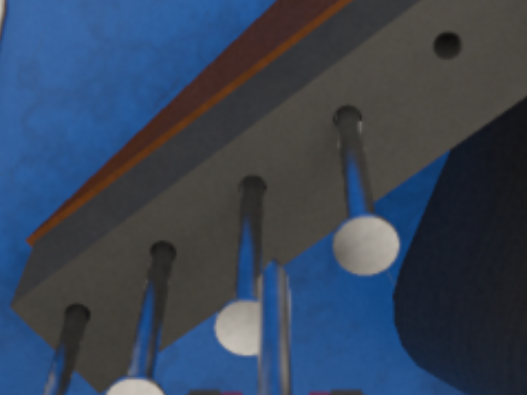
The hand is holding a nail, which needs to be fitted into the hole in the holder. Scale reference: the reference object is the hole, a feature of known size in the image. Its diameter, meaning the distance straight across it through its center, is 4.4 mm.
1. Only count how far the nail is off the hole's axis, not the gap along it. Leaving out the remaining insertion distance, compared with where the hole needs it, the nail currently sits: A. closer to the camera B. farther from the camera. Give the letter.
B
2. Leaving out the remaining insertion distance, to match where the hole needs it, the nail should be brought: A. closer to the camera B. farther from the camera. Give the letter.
A
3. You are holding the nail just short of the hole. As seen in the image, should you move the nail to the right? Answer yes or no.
Yes
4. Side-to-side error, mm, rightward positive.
-28.3 mm
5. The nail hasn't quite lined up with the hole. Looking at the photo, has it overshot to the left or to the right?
It has overshot to the left.
